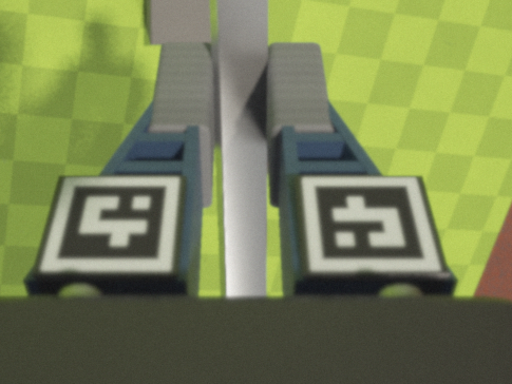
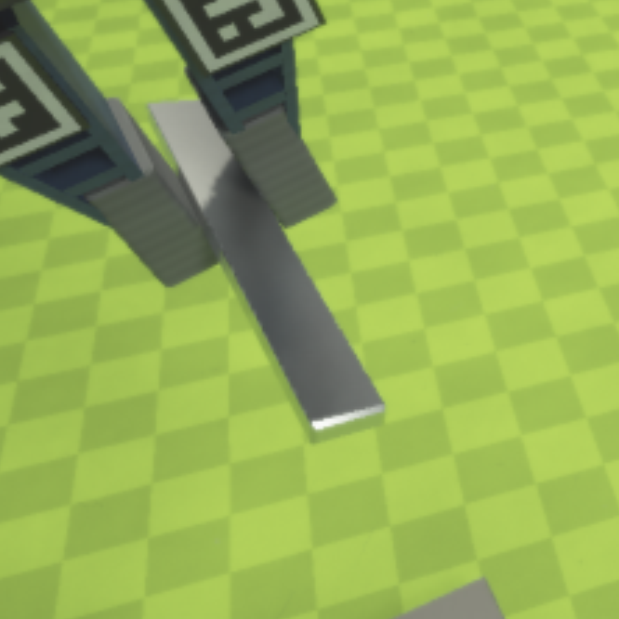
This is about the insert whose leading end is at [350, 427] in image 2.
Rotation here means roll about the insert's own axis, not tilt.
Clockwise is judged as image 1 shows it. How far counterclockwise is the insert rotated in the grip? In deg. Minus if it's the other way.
25

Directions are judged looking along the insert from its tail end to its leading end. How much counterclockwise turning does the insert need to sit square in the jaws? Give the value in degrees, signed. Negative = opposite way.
-25

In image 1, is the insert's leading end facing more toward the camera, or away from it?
away
